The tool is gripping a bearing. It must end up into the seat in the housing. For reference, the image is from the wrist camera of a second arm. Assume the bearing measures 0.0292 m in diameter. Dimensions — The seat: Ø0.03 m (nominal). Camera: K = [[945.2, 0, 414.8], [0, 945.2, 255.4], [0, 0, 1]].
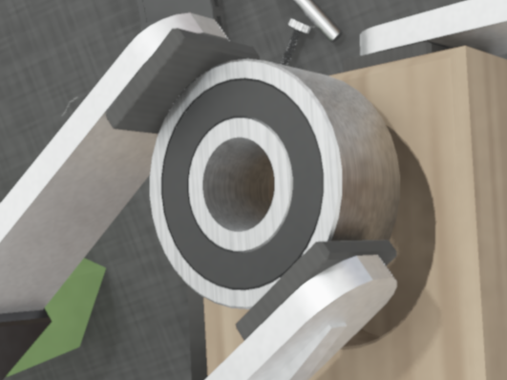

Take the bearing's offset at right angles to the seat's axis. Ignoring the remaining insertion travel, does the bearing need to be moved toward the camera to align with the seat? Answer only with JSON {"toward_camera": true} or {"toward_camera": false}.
{"toward_camera": true}
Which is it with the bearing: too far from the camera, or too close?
Too far from the camera, 3.0 mm.
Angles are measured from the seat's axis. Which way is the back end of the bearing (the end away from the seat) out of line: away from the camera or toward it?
Toward it
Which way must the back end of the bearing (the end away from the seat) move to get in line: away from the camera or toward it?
Away from the camera
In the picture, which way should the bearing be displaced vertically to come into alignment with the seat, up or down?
Down
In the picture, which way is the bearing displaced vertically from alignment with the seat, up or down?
Up
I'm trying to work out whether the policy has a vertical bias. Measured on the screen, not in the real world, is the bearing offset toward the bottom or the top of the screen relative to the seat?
Top
